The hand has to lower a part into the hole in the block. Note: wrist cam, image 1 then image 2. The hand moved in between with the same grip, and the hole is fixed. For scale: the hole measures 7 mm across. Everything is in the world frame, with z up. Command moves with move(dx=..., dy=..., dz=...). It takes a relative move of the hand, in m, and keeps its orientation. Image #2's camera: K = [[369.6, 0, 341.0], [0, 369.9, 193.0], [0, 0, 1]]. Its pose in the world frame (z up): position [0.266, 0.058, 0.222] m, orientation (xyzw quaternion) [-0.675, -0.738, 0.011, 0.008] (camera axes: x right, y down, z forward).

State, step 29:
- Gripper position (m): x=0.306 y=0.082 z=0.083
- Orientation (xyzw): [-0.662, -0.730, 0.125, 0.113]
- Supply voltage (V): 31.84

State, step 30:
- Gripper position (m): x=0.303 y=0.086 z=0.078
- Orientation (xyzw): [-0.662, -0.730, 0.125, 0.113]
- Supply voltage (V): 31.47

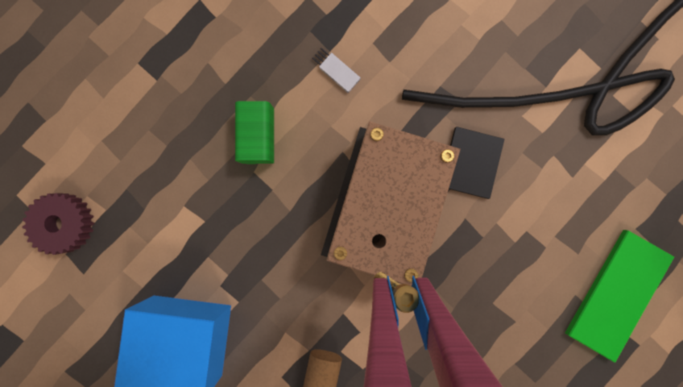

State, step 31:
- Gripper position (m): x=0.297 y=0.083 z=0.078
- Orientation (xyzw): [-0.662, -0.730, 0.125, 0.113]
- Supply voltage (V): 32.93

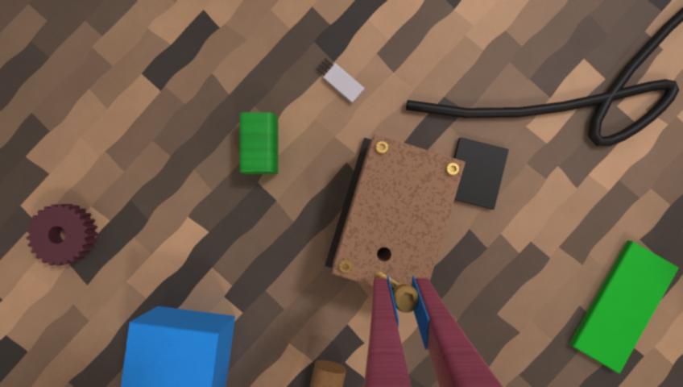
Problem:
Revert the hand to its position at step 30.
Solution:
move(dx=0.006, dy=0.003, dz=0.000)
